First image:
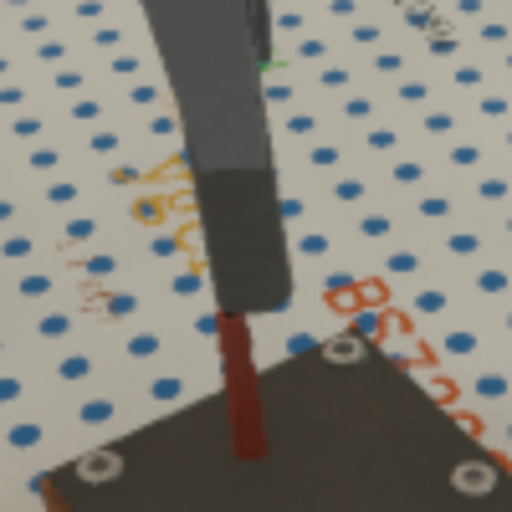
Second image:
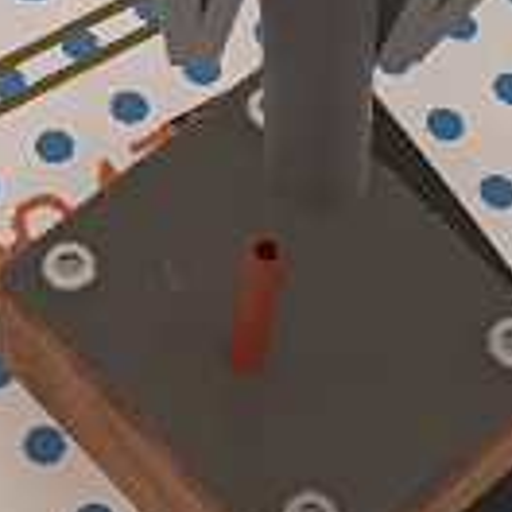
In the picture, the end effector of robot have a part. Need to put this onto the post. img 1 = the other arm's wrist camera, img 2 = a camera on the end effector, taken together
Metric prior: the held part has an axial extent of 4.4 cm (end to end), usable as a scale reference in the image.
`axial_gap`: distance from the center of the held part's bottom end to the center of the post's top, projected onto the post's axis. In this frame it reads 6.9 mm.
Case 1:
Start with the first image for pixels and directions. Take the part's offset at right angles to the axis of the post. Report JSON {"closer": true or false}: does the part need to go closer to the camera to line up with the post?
{"closer": false}

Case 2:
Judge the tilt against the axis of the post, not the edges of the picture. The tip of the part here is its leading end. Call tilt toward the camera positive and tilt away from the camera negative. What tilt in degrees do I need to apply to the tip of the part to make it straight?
-6°

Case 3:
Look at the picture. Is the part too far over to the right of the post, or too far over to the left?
right

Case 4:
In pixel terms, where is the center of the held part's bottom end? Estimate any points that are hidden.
(254, 294)

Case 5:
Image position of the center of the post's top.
(230, 313)

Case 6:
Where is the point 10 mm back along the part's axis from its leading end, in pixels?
(242, 221)

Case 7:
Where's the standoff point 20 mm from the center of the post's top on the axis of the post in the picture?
(209, 180)

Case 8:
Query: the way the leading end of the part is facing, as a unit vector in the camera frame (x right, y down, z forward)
[0.06, 0.79, 0.61]

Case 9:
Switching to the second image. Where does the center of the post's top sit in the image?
(266, 250)

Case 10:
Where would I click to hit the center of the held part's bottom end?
(316, 172)

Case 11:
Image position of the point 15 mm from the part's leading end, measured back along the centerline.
(317, 92)

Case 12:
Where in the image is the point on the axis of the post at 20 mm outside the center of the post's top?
(286, 140)

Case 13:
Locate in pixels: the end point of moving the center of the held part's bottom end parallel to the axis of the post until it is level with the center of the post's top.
(308, 209)

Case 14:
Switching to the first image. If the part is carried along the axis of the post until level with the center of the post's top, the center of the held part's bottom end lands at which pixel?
(260, 338)

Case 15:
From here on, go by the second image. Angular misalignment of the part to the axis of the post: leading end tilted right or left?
Right

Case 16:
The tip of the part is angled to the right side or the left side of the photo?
It is angled to the right side.

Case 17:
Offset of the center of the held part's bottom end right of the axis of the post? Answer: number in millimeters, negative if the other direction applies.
3.1

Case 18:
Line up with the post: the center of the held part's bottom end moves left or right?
Left
